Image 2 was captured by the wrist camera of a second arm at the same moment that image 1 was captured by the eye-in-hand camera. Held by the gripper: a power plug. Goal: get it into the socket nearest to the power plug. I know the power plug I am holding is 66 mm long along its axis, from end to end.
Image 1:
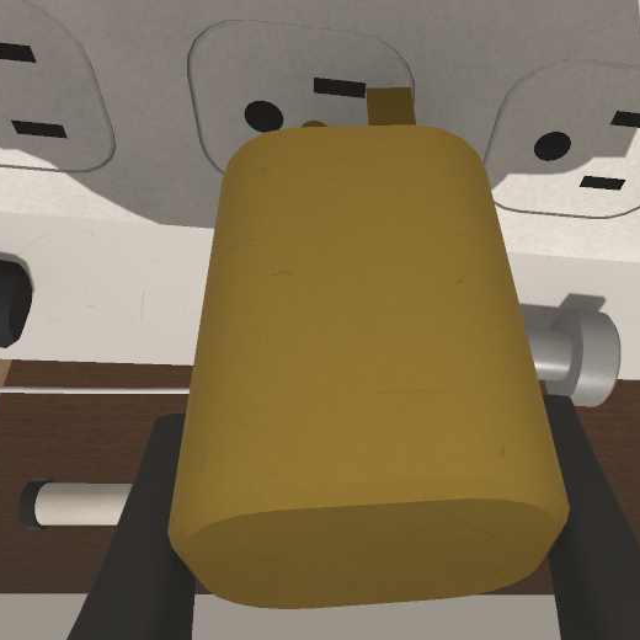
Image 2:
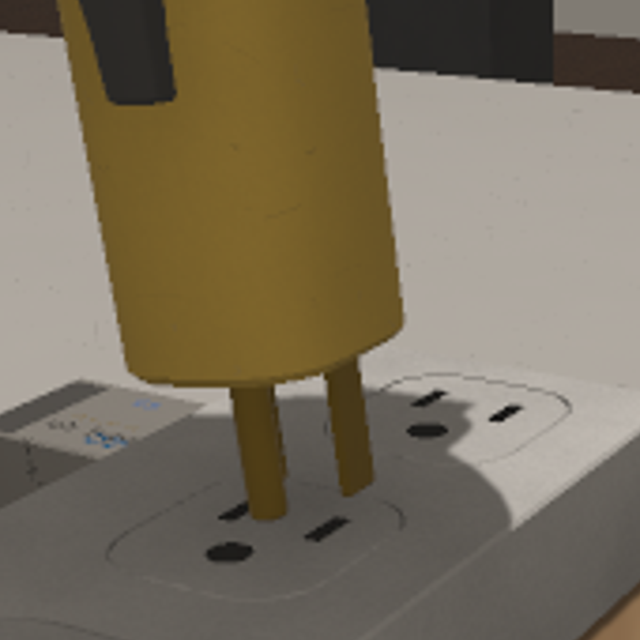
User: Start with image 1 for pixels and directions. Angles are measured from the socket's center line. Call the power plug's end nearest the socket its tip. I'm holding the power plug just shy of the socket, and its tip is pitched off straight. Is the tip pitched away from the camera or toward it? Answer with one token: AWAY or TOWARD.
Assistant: AWAY
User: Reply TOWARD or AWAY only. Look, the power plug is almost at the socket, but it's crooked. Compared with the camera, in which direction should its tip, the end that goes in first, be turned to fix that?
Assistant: TOWARD
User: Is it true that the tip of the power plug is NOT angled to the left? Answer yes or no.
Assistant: no
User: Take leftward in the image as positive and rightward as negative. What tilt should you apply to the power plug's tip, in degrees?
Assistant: -2.5°
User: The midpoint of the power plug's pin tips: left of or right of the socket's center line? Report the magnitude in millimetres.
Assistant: Right, 8 mm
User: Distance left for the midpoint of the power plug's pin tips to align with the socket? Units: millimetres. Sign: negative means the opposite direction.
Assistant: 8
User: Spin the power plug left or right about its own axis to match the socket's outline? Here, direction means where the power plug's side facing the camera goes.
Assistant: Right
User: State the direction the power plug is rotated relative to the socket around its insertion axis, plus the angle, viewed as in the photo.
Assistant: counterclockwise, 6.0°
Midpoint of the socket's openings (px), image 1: [303, 121]
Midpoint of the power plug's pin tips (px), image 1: [354, 132]
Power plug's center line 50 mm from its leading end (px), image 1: [367, 412]
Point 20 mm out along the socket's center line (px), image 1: [293, 221]
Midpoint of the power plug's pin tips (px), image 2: [294, 501]
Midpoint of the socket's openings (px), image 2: [259, 534]
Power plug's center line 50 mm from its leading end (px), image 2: [229, 81]
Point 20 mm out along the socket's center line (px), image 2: [244, 377]
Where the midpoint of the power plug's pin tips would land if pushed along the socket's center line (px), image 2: [295, 511]
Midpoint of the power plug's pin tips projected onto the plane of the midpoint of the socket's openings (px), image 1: [354, 125]
